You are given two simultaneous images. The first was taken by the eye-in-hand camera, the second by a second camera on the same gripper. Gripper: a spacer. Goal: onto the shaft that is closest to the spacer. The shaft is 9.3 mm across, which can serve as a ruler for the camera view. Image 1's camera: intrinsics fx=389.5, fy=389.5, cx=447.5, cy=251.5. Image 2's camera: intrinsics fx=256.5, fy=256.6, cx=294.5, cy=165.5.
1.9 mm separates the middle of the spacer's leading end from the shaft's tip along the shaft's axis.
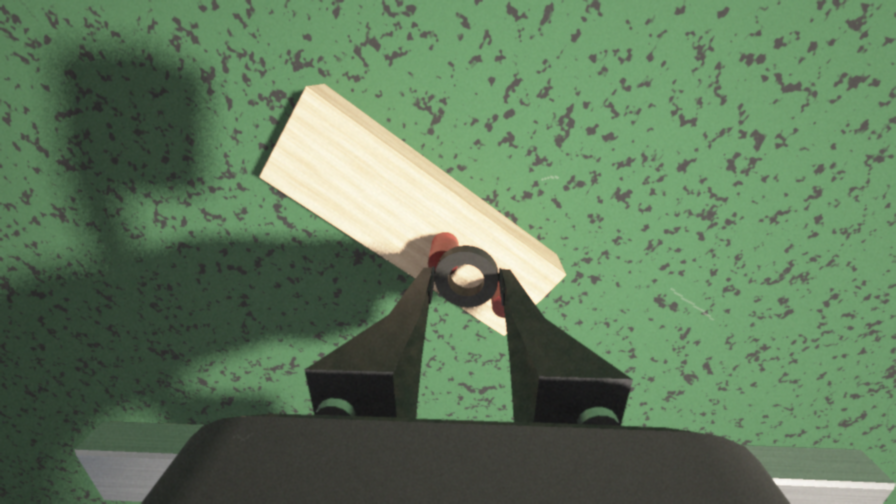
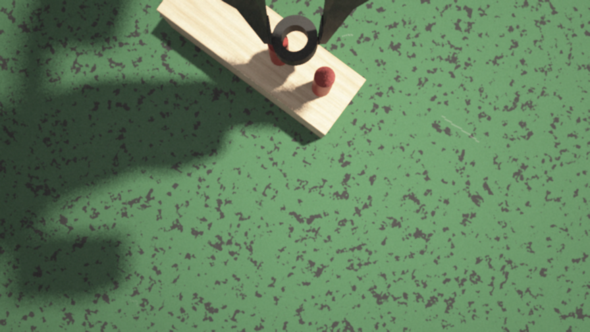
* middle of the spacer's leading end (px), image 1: (467, 272)
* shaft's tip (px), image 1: (442, 264)
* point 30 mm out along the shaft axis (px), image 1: (434, 322)
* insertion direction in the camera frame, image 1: [0.05, -0.43, 0.90]
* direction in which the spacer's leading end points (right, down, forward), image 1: [0.15, -0.43, 0.89]
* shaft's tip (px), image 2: (277, 41)
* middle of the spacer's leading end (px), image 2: (295, 43)
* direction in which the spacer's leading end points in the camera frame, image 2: [0.10, 0.00, 0.99]
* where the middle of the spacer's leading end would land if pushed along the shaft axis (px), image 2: (295, 46)
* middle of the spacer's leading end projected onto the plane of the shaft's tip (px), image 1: (467, 269)

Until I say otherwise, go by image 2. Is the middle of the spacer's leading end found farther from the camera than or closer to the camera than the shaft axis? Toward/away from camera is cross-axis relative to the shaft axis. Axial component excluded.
closer

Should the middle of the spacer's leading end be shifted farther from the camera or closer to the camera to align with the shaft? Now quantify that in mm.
2 mm farther

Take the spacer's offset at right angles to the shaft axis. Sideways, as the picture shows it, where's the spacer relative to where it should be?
Too far right

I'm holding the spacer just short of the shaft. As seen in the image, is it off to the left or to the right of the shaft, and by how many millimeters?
To the right, 8 mm

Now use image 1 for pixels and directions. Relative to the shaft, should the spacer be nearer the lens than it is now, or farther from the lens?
Nearer

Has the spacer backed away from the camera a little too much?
Yes

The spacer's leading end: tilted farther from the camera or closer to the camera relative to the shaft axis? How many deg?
0 degrees
